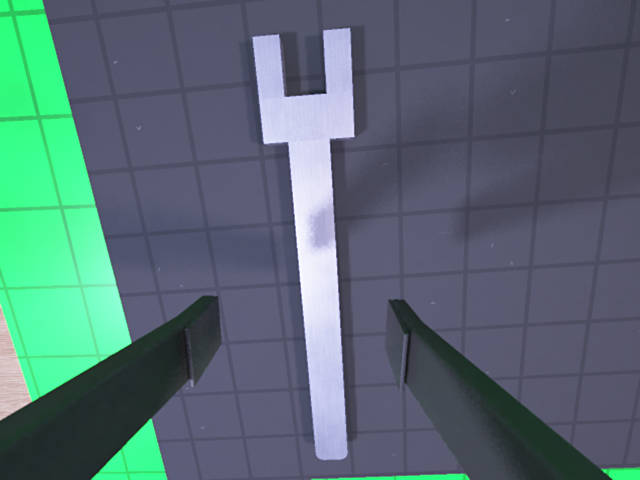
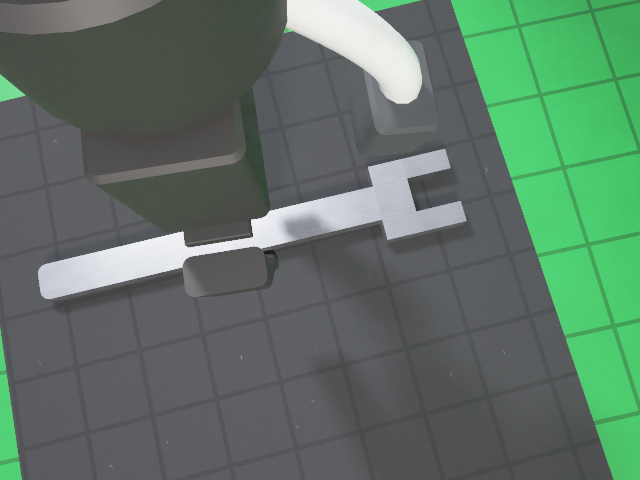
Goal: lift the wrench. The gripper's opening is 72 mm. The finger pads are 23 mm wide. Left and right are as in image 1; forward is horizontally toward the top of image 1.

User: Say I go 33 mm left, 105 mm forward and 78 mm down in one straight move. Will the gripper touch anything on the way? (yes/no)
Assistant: yes
